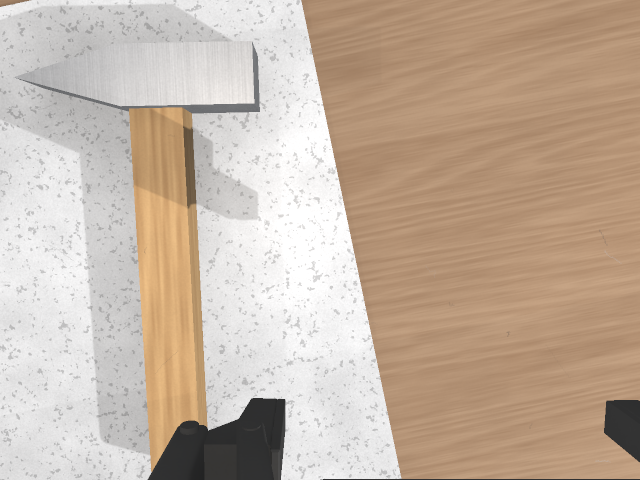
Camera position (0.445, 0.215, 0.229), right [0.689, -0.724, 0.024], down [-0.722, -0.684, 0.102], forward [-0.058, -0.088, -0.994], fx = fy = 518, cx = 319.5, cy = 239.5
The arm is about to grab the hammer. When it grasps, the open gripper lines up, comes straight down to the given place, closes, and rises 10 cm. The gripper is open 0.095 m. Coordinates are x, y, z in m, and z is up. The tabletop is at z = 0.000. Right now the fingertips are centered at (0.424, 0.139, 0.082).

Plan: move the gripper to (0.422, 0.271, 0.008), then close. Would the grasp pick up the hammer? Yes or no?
Yes

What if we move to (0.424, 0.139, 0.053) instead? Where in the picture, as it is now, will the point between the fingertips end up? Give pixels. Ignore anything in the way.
(423, 378)

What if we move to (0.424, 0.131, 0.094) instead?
(475, 450)
